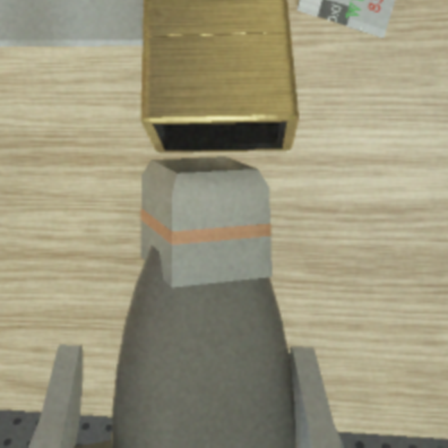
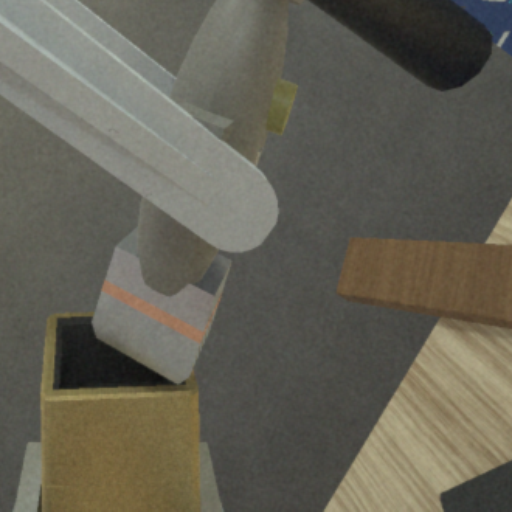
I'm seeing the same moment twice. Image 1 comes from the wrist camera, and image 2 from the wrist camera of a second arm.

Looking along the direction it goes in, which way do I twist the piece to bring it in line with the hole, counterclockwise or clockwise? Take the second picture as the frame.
Twist it 23.8° counterclockwise.
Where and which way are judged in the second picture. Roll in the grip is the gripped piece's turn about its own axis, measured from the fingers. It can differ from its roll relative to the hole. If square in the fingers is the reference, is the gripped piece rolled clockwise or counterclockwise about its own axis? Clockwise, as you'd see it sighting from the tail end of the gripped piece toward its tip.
clockwise
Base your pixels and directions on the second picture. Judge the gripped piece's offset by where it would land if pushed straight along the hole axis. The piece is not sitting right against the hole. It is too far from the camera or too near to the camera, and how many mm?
Too near to the camera, by 2.8 mm.
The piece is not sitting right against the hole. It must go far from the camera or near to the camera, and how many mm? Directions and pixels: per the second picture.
Far from the camera, by 2.8 mm.
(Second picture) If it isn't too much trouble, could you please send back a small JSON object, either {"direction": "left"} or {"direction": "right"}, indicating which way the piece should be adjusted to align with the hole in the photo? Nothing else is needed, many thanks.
{"direction": "left"}
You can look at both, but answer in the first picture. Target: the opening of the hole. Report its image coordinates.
(221,137)
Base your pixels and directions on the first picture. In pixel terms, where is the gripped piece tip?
(202,164)
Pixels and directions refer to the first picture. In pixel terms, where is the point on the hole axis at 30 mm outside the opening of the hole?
(230,387)
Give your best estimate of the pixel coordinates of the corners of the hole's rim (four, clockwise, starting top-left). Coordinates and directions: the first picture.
(158,125), (281,122), (277,148), (169,150)
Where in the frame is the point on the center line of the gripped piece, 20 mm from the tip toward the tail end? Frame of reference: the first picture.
(204,311)
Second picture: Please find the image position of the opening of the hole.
(115,347)
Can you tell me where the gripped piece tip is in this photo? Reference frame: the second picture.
(148,340)
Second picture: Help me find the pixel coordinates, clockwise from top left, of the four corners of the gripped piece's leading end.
(124,303), (197,343), (178,384), (96,337)
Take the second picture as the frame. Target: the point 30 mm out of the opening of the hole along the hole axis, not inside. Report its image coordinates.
(112,158)
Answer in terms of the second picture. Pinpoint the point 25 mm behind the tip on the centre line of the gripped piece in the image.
(197,186)
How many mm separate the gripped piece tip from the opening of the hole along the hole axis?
2.8 mm
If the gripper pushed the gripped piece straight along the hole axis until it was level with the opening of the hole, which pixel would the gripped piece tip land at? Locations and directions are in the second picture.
(149,358)
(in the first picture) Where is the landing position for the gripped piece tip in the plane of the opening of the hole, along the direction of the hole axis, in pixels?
(202,144)
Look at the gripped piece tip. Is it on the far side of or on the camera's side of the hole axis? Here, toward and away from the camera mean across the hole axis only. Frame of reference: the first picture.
far side
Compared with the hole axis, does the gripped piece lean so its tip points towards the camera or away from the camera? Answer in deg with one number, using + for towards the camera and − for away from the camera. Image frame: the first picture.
18.6
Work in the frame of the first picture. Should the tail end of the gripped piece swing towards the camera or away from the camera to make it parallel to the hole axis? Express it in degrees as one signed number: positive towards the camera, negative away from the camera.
18.6
